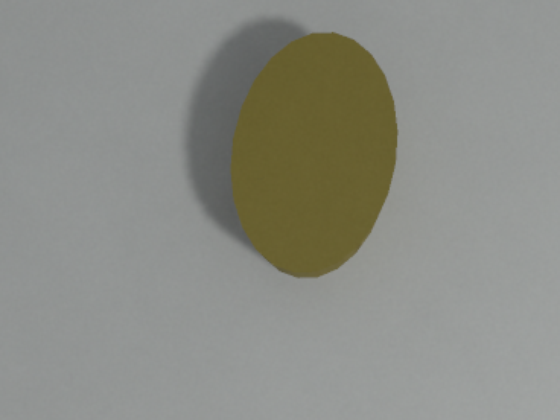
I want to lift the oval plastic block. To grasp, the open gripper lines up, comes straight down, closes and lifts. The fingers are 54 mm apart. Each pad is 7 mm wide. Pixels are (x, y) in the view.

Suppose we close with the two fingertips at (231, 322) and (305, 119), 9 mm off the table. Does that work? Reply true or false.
false
